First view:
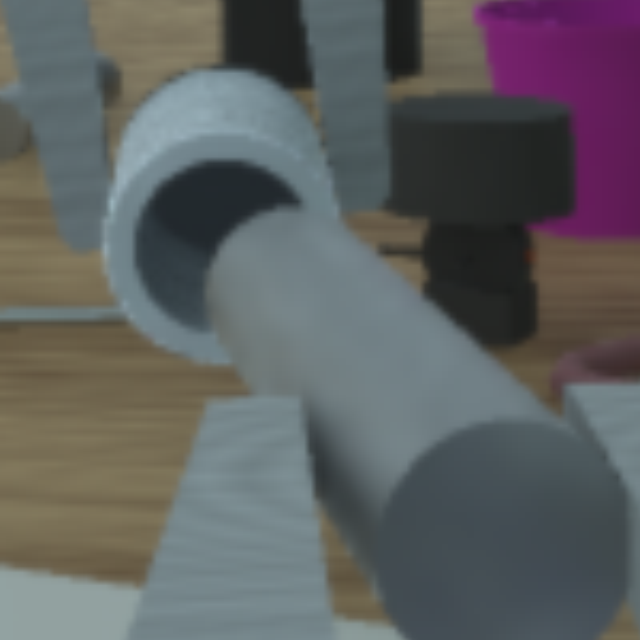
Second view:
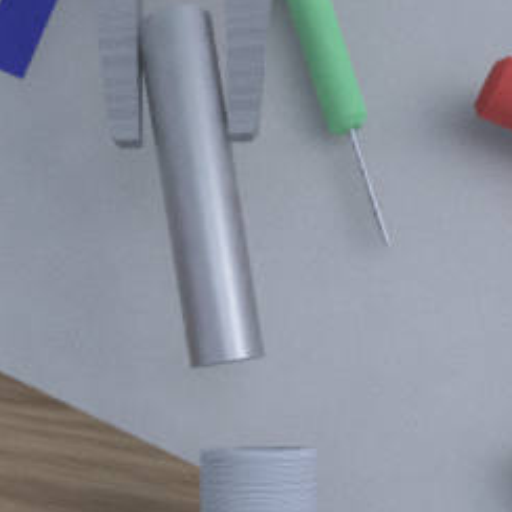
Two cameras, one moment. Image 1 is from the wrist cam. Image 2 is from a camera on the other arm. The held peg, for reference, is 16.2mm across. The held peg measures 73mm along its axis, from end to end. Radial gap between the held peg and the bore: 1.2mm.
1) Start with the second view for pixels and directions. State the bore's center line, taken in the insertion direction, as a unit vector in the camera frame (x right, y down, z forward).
[0.01, 1.00, -0.04]
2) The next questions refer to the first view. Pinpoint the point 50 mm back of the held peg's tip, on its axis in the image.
(417,444)
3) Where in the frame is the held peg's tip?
(291,293)
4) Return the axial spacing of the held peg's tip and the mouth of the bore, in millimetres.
18.6 mm
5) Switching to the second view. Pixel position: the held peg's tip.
(227,362)
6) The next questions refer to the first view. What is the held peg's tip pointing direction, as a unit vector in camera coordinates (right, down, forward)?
[-0.13, -0.05, 0.99]
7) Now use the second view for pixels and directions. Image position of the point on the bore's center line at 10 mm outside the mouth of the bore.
(256,401)
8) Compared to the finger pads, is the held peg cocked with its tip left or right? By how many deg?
Right, 8°
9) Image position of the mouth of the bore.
(257,448)
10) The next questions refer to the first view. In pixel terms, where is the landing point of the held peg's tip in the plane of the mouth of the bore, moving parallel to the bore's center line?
(284,242)
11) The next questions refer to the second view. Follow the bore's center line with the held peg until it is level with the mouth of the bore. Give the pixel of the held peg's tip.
(228,448)
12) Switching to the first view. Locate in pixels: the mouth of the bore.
(224,247)
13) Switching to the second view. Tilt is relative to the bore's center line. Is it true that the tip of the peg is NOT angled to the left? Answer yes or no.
yes
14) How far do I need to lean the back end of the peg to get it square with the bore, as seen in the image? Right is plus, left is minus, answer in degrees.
8°
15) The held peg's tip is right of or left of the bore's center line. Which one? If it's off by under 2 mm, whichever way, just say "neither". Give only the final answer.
Left
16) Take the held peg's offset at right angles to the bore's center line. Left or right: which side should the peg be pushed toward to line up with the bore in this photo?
right
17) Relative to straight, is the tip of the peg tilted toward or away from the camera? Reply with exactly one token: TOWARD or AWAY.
AWAY
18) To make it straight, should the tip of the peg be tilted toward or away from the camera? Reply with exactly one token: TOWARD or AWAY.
TOWARD
